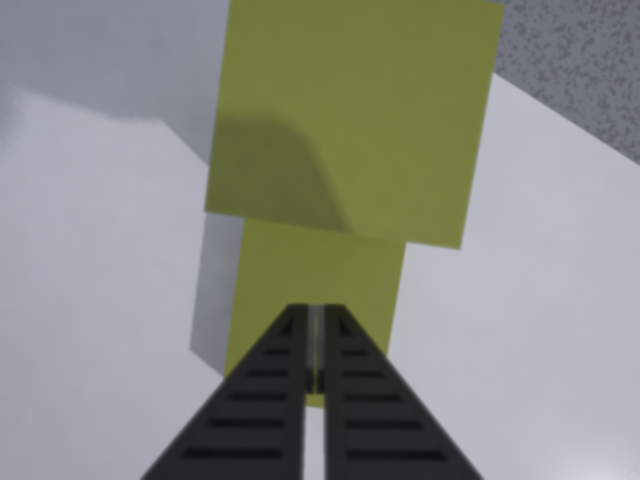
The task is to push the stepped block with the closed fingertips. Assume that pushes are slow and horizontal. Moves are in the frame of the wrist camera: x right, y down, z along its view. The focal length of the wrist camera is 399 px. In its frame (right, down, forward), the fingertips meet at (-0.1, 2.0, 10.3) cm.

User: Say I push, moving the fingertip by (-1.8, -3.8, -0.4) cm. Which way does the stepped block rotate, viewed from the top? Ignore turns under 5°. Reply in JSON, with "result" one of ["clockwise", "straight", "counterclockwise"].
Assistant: {"result": "clockwise"}

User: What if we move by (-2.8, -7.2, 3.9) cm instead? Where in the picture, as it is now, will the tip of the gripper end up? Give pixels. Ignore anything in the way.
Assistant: (239, 93)

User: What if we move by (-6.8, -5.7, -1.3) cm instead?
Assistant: (11, 74)

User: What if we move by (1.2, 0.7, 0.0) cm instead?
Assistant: (360, 343)

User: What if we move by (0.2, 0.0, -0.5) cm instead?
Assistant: (322, 322)
